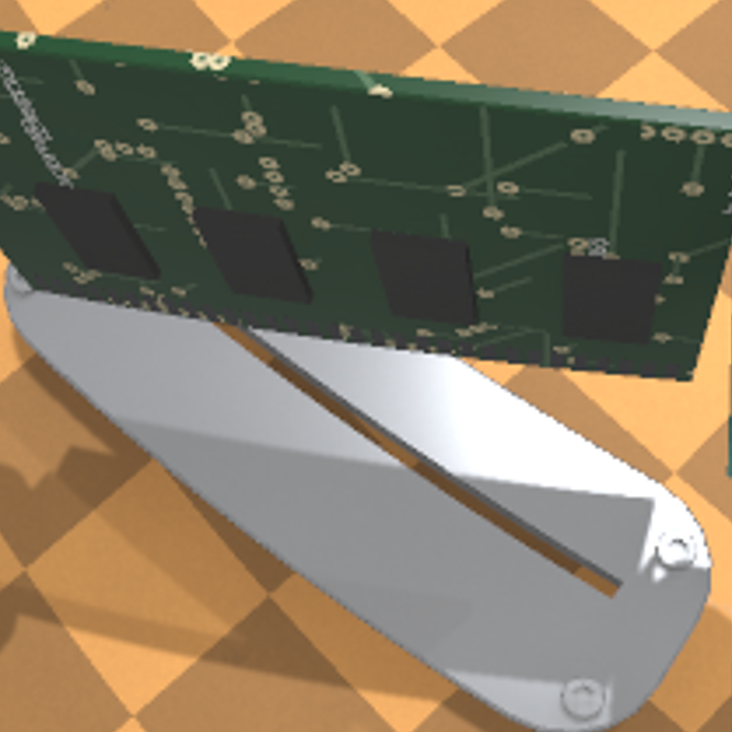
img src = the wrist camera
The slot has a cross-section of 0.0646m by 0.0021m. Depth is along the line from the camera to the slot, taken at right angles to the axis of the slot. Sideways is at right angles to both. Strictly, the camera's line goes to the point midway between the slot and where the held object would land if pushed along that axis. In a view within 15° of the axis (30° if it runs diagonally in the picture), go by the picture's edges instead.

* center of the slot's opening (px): (352, 416)
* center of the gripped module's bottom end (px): (340, 334)
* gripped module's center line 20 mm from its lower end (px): (297, 227)
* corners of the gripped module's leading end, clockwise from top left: (48, 278), (680, 365), (678, 382), (43, 292)
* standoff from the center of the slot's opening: 16.8 mm
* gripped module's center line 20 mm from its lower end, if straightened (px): (298, 225)
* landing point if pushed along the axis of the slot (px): (367, 399)
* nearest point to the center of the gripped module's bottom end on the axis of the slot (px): (322, 353)
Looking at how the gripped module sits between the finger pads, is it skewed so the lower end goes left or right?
left
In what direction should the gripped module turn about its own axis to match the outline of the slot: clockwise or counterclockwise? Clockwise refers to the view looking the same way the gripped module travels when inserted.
clockwise
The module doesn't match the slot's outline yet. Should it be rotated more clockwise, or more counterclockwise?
It should be rotated more clockwise.
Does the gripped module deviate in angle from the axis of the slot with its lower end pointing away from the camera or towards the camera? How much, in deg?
0 deg
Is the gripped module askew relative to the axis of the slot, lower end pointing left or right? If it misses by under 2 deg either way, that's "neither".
neither
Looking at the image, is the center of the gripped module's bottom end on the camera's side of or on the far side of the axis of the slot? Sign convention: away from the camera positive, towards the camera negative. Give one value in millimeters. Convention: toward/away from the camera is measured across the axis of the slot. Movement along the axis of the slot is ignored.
1.1
